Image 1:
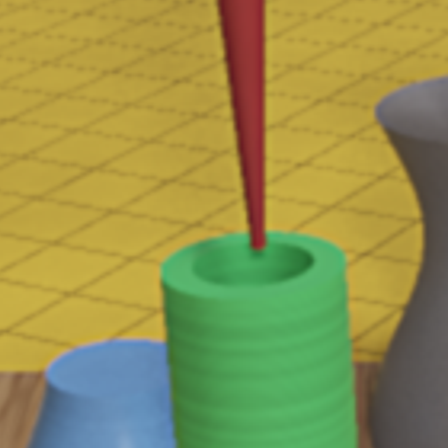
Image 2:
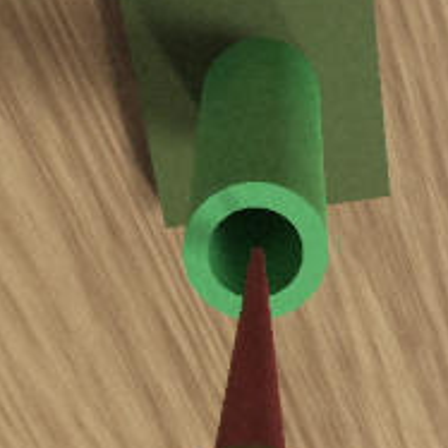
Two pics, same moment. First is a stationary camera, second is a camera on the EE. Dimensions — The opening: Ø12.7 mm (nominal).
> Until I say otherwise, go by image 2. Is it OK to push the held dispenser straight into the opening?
Yes. It's lined up and straight, so guide it straight in.
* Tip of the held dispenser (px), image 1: (258, 246)
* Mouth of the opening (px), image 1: (252, 263)
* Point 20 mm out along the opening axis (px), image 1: (239, 77)
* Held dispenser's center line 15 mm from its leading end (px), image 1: (248, 107)
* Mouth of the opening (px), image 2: (255, 253)
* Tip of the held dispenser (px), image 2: (257, 252)
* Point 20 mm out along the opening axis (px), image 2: (252, 325)
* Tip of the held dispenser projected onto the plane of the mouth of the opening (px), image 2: (257, 247)
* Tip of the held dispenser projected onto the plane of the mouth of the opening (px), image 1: (259, 261)
